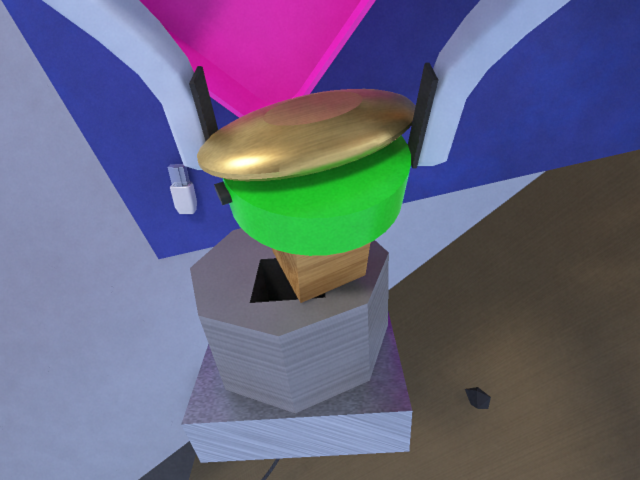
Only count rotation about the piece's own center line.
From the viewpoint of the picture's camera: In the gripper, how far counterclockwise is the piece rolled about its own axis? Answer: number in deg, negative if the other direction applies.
26

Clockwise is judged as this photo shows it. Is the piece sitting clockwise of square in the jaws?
No

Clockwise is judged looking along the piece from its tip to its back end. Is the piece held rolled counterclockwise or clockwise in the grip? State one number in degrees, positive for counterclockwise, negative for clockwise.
-26
